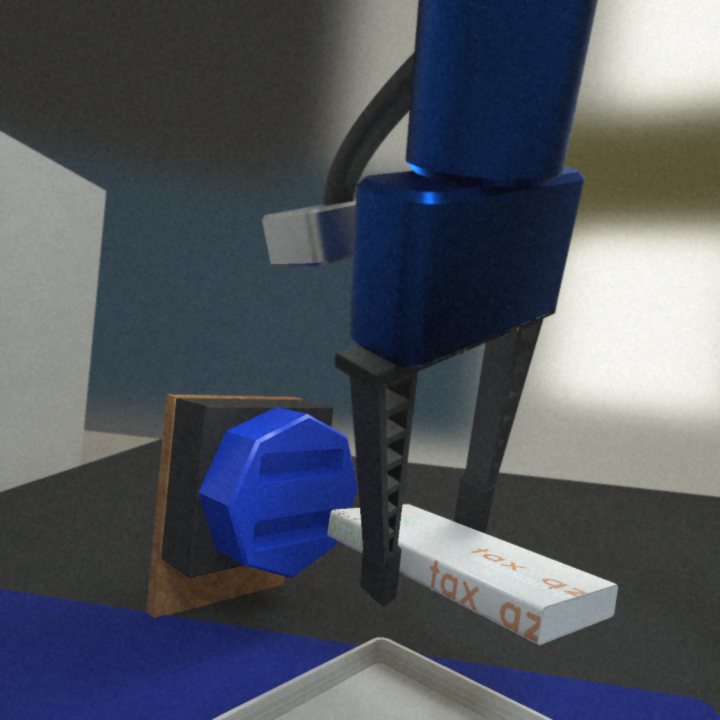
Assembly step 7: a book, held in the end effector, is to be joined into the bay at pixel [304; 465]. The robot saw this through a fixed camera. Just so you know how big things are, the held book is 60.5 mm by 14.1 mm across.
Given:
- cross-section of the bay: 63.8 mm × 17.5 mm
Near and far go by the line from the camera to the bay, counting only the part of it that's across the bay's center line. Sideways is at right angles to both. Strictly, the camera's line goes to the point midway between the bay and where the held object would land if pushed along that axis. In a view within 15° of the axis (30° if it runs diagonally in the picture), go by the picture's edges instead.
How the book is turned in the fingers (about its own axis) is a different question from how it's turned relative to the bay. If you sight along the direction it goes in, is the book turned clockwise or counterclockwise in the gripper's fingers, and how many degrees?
Clockwise, 23 degrees
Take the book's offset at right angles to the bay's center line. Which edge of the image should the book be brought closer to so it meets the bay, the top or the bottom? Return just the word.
top
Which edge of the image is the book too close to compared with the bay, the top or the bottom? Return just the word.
bottom
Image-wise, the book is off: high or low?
Low
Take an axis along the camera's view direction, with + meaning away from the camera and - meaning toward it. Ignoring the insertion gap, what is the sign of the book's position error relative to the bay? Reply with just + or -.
+
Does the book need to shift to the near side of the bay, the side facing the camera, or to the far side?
near
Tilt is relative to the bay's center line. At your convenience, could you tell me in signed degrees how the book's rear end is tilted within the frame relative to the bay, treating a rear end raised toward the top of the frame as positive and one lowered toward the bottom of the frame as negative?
-2°
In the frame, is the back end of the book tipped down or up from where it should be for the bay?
down
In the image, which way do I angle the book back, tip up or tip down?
Tip down
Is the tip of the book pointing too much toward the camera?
No
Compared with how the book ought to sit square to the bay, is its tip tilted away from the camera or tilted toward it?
Away from the camera
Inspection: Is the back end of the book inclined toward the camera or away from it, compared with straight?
The back end is inclined 3° toward the camera.
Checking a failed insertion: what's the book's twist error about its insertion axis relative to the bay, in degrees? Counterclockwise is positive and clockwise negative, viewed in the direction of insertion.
-3°
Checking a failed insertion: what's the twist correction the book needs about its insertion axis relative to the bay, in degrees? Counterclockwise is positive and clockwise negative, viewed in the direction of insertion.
3°
